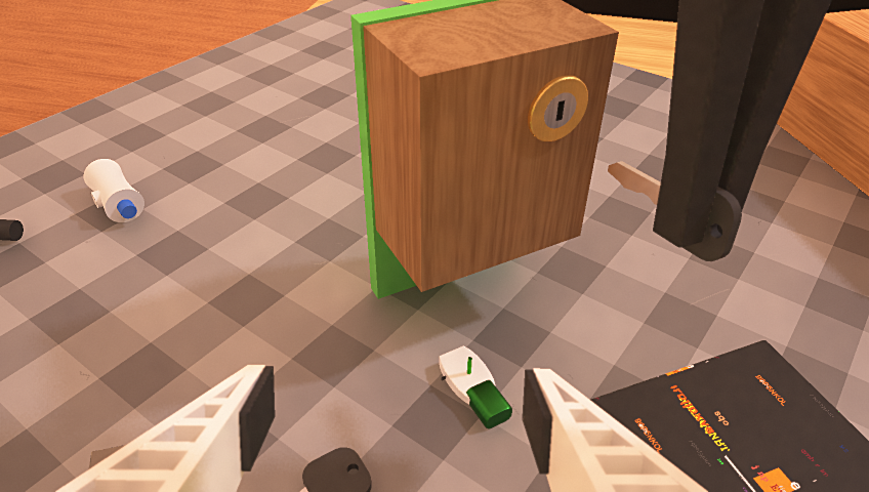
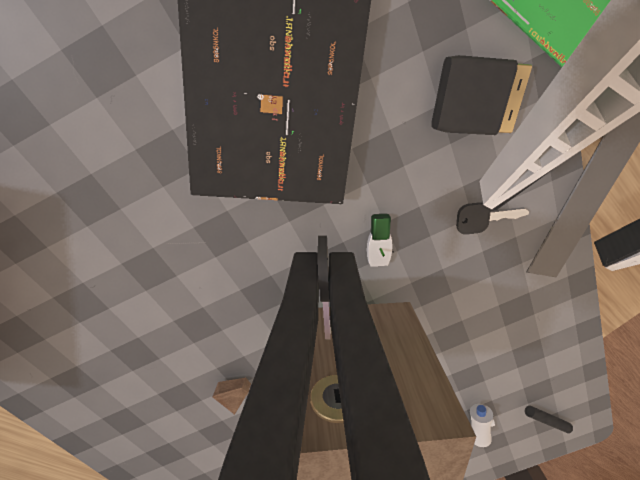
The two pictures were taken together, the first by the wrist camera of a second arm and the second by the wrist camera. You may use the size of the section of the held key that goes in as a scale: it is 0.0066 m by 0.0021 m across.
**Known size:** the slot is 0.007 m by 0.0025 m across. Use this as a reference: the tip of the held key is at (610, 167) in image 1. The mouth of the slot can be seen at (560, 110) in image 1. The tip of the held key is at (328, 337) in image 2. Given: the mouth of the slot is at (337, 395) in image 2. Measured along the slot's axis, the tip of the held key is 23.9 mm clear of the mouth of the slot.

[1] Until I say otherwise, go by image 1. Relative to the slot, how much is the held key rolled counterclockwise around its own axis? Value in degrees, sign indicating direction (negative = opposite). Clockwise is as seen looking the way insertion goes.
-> -6

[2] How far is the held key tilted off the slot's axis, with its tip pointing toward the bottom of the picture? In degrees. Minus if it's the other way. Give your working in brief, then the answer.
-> Tip at (610, 167)
30 mm back along its center line: (686, 210)
If it were straight, that would be at (679, 220)
The difference has a component of 12.4 px toward the top of the picture
At about 3.72 px/mm, that's 12.4 / 3.72 = 3.3 mm
Its back end leans asin(3.3 / 30) = 6° that way, so its tip points toward the bottom of the picture
Answer: 6

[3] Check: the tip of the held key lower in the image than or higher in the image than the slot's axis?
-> lower

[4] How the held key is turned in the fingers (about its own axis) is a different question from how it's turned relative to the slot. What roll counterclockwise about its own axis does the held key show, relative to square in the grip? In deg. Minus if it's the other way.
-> 0

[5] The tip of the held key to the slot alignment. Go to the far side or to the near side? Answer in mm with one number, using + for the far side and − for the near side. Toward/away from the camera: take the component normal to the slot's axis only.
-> -8.1

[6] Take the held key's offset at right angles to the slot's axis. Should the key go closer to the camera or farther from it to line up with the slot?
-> Closer
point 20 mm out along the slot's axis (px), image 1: (599, 139)
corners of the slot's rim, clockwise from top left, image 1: (558, 101), (564, 100), (562, 119), (555, 121)
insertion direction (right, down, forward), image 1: [-0.46, -0.57, 0.68]
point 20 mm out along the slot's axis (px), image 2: (338, 360)
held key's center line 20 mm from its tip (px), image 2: (325, 301)
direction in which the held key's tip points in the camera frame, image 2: [0.05, 0.83, 0.56]
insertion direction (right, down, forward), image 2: [0.00, 0.88, 0.47]
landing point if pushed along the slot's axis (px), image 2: (327, 379)
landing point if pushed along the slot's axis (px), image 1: (564, 132)

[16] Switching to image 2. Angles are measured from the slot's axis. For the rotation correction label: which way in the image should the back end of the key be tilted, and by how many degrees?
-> Right, 3°

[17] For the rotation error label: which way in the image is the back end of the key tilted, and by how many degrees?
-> Left, 3°

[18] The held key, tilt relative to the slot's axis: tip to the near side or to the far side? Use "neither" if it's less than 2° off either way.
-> far side

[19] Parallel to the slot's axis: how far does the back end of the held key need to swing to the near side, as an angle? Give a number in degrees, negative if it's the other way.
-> -6

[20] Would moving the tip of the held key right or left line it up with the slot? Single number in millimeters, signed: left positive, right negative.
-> -4.3

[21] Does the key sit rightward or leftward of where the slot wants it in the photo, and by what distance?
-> Leftward, 4.3 mm
